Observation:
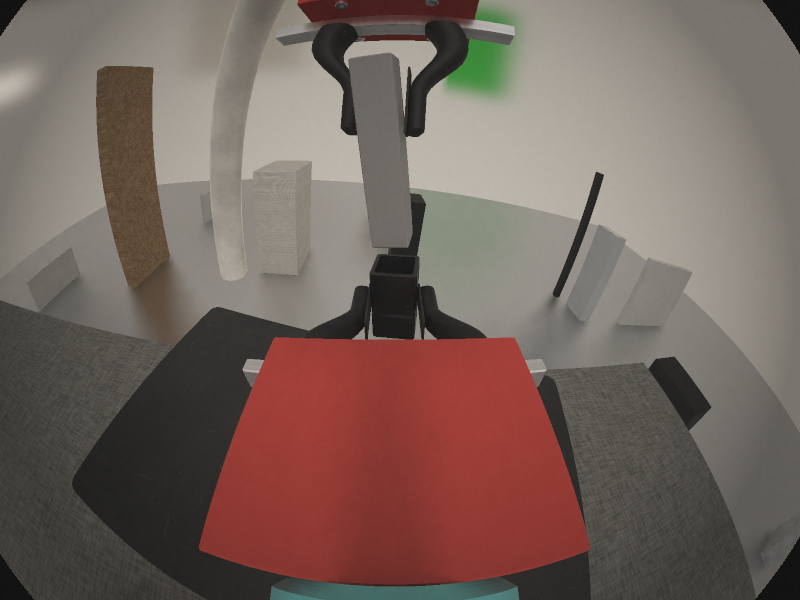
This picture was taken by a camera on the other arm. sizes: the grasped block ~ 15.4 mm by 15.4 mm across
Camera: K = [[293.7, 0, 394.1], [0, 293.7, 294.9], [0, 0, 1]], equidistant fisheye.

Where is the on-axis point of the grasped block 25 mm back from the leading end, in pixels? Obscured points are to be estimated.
x=387, y=184
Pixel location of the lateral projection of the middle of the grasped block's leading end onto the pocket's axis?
x=395, y=243
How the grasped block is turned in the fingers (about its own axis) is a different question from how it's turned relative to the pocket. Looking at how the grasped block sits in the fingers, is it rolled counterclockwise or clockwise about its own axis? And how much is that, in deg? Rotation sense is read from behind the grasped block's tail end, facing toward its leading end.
Clockwise, 2.7°
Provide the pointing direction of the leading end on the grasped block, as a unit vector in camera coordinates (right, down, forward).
[0.09, 0.80, 0.59]
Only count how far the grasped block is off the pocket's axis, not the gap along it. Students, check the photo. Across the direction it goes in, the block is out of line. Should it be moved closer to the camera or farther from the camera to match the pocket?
Closer
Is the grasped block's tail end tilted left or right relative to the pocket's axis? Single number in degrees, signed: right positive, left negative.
-4.9
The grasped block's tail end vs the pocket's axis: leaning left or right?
Left
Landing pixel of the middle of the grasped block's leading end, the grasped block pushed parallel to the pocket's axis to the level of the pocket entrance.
x=393, y=260
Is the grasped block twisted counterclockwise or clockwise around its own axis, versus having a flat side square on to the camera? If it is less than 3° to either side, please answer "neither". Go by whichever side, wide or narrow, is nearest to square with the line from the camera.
Clockwise
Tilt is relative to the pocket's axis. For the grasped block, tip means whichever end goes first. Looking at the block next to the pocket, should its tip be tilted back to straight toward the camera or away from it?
Its tip should be tilted back toward the camera.
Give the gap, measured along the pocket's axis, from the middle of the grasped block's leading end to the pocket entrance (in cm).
0.97 cm
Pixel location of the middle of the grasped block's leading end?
x=393, y=240
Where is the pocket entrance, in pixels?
x=395, y=264
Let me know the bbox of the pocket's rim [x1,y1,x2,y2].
[373, 255, 415, 274]
